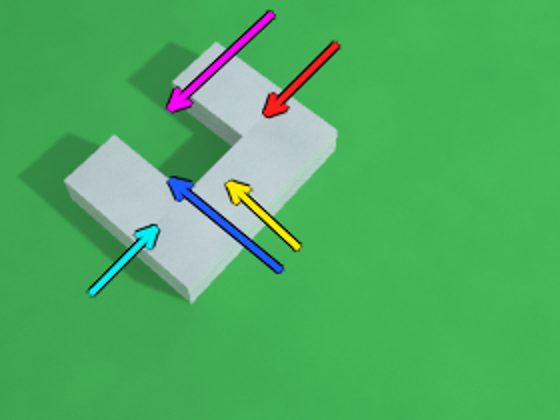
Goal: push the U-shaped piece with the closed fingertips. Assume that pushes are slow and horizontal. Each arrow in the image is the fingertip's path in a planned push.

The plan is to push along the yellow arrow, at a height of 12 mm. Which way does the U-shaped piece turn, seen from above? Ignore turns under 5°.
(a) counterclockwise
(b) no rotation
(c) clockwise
b
